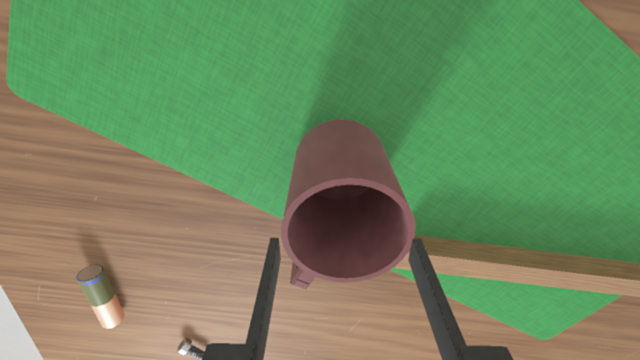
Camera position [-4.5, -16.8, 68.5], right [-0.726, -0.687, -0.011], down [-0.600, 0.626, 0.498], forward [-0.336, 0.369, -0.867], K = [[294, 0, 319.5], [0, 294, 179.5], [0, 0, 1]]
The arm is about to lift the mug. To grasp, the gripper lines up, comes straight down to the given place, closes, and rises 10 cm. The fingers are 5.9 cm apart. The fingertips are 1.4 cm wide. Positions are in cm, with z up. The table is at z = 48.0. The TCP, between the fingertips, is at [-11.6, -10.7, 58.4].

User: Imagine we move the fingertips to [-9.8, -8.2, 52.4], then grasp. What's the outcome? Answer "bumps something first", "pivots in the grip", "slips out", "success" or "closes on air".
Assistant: success

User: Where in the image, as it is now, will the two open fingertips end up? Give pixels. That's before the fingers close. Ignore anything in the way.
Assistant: [246, 189] and [337, 189]

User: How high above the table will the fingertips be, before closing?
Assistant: 4.4 cm

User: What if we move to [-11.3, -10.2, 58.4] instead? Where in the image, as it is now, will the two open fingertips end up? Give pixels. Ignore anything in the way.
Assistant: [267, 249] and [396, 250]
